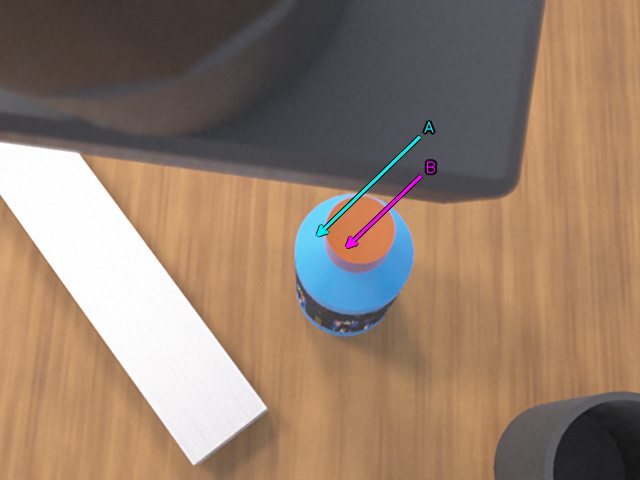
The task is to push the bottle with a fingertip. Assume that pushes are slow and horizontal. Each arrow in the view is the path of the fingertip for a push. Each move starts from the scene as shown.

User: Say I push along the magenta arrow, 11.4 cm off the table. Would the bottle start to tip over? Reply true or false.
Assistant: true

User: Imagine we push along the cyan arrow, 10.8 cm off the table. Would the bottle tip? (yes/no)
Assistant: yes
